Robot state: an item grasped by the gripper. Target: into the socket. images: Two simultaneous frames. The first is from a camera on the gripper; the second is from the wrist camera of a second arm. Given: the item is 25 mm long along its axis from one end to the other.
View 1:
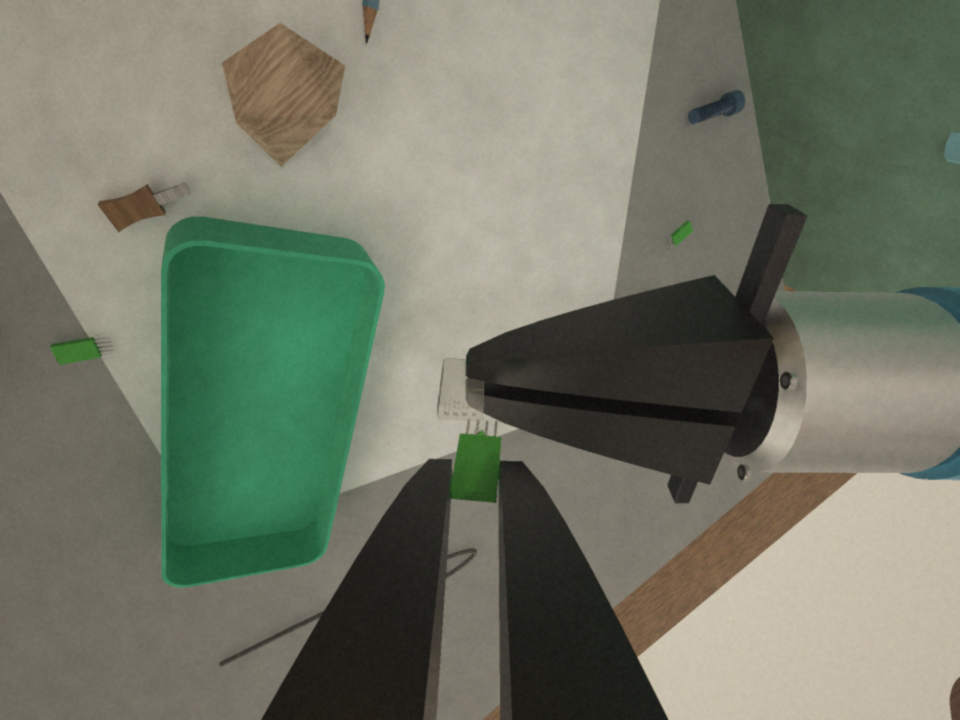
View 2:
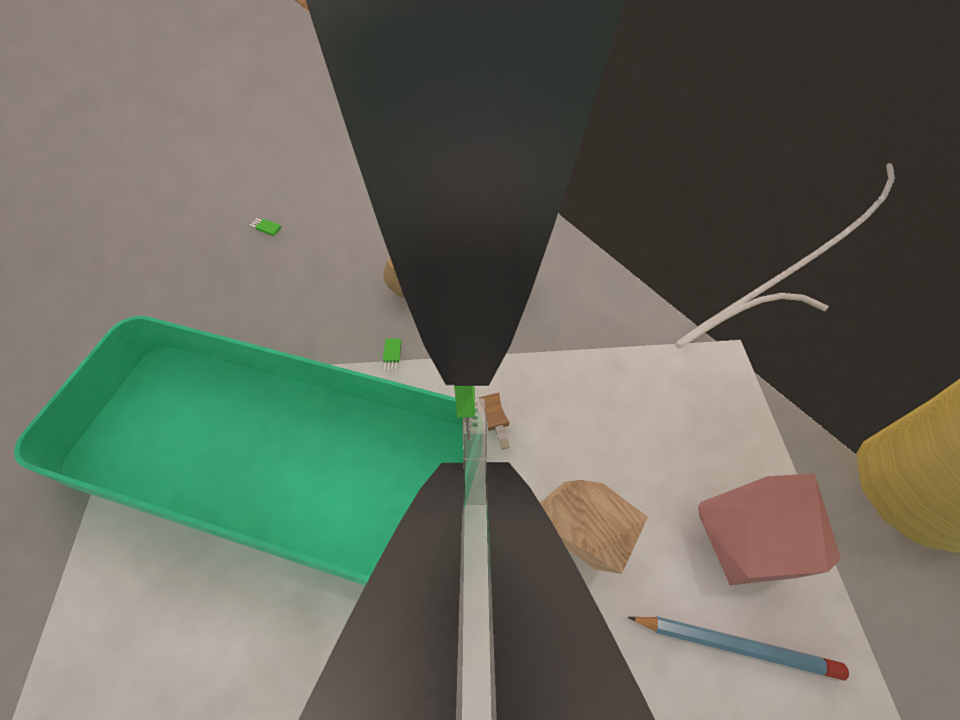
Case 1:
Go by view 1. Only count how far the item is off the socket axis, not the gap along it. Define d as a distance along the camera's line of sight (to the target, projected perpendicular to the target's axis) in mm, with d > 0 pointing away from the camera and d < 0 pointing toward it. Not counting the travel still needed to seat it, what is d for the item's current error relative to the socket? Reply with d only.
1.1

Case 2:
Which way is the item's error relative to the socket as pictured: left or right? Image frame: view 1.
Right

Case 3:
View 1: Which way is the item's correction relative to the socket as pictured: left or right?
Left

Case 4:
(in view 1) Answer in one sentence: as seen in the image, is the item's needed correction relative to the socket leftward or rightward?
Its needed correction is leftward.

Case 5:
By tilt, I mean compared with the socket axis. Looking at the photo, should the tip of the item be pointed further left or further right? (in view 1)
It should be pointed further left.

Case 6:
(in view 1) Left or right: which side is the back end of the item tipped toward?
Left

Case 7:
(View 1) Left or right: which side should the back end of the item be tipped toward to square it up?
Right

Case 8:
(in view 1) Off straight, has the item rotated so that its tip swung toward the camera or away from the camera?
Toward the camera
